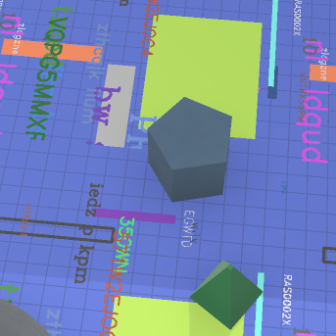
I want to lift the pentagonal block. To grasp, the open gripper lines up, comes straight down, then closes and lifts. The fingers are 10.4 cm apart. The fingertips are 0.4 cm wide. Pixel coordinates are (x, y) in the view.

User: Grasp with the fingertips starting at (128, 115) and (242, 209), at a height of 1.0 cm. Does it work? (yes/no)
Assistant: yes
